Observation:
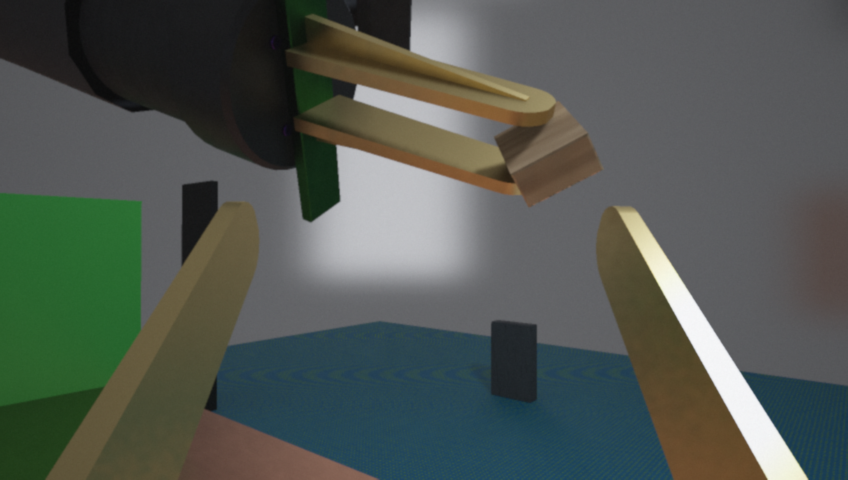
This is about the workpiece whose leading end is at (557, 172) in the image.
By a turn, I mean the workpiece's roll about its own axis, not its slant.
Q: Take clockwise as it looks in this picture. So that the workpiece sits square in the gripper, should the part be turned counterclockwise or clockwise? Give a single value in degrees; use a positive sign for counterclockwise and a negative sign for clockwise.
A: -32
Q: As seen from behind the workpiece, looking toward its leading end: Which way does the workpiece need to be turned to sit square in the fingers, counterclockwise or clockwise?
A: counterclockwise
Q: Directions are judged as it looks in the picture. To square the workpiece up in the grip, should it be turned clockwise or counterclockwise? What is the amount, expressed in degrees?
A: clockwise, 32 deg
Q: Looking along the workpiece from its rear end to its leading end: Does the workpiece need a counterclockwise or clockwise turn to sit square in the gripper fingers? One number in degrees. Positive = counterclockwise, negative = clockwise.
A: 32
